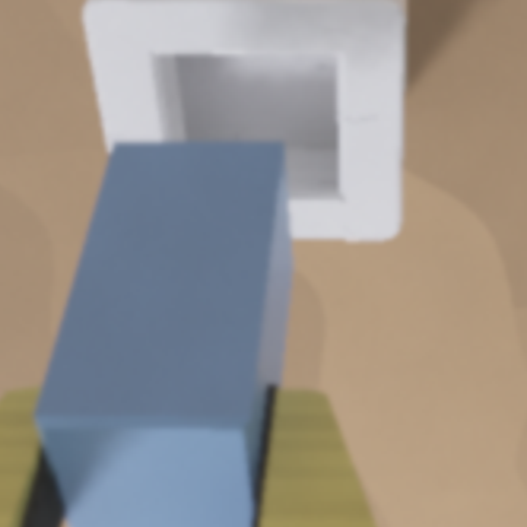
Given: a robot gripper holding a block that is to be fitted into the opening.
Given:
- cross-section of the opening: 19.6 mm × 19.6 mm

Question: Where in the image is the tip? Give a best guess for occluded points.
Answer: (208, 201)
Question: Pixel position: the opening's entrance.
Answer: (252, 129)
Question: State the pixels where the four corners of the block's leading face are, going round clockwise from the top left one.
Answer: (122, 141), (278, 142), (287, 256), (144, 255)
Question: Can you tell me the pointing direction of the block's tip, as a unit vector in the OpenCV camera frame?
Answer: [0.02, -0.67, 0.75]
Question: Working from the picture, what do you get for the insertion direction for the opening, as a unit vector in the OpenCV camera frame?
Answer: [0.02, -0.67, 0.75]
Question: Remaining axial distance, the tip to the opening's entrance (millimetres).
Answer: 12 mm
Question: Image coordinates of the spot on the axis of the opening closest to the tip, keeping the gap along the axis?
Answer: (241, 200)
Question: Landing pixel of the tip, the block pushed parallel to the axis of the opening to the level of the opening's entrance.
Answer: (221, 130)
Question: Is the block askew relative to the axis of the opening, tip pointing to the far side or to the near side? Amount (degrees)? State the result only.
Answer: 0°
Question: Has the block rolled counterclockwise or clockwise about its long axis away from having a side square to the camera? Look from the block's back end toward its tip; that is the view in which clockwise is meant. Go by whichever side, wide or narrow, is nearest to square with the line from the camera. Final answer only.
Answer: counterclockwise
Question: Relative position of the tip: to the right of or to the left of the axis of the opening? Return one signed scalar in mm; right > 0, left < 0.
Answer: -3
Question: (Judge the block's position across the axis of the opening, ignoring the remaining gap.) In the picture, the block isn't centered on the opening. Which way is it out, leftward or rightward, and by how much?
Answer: Leftward, 3 mm
